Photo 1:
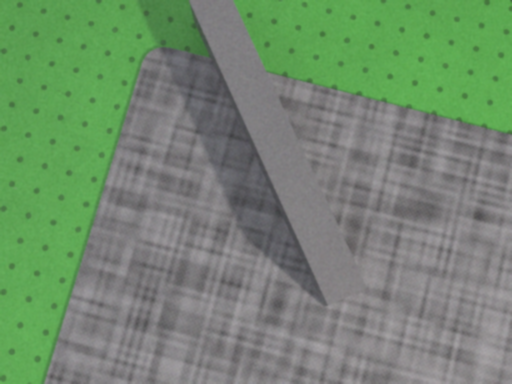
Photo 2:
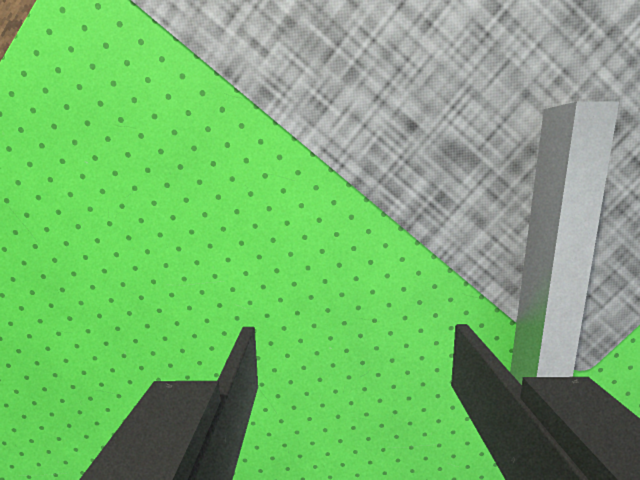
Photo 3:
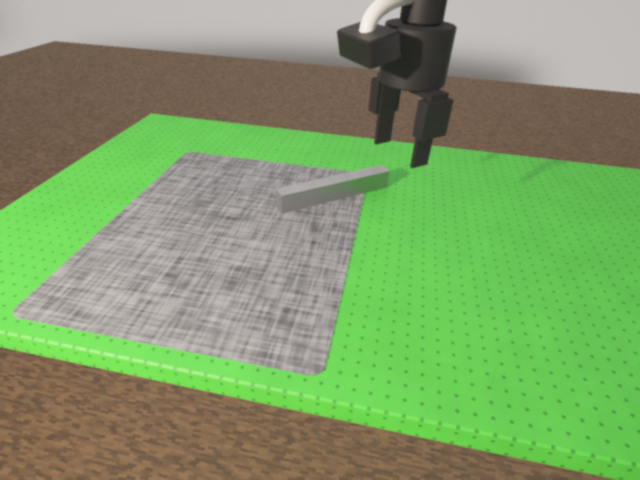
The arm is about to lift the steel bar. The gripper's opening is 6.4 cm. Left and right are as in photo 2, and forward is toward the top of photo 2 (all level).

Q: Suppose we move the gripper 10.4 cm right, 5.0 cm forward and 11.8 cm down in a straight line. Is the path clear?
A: No.
